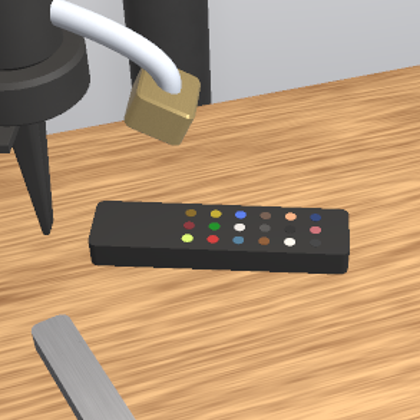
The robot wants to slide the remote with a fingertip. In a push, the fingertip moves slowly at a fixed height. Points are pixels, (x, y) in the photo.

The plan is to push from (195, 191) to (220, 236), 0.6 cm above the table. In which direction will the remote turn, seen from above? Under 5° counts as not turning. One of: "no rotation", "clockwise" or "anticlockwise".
no rotation

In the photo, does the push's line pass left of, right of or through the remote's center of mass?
Through it

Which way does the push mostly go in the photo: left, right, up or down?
down
